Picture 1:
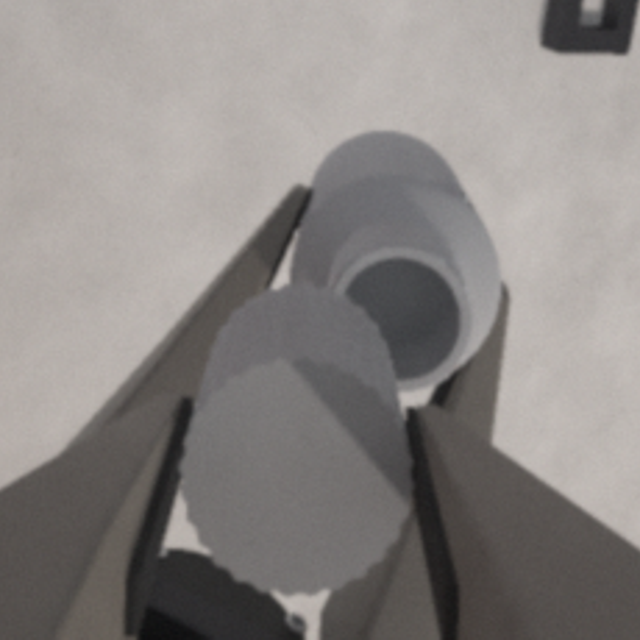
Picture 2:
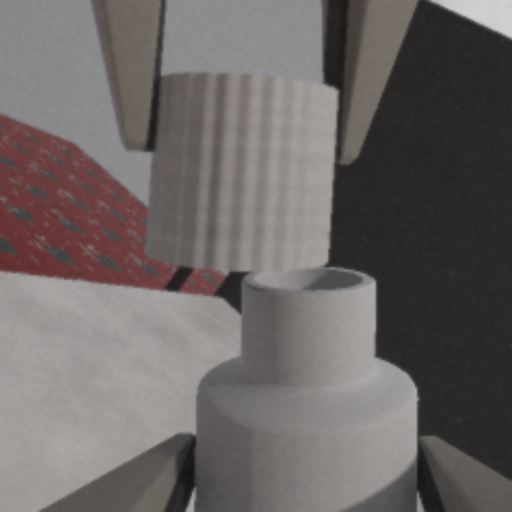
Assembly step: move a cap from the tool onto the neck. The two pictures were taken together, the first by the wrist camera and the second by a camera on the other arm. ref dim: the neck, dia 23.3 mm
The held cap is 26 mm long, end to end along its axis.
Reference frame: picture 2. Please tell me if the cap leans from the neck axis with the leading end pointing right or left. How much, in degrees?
left, 3°
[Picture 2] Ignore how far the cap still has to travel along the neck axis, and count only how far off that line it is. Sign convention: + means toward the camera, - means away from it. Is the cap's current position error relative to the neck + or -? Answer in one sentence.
The error is +.
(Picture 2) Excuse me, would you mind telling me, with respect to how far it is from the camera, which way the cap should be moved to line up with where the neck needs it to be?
Farther from the camera
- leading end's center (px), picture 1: (300, 376)
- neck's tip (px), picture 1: (399, 318)
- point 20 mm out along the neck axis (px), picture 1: (407, 375)
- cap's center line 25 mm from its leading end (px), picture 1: (296, 470)
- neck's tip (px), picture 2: (308, 278)
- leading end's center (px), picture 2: (237, 255)
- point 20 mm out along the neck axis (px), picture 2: (310, 164)
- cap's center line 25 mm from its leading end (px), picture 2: (248, 95)
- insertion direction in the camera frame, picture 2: [-0.01, 1.00, -0.03]
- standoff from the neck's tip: 6.0 mm
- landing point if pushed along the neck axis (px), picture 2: (237, 293)
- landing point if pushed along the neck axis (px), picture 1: (302, 359)
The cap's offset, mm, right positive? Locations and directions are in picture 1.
-15.1 mm
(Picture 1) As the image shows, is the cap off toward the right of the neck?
No
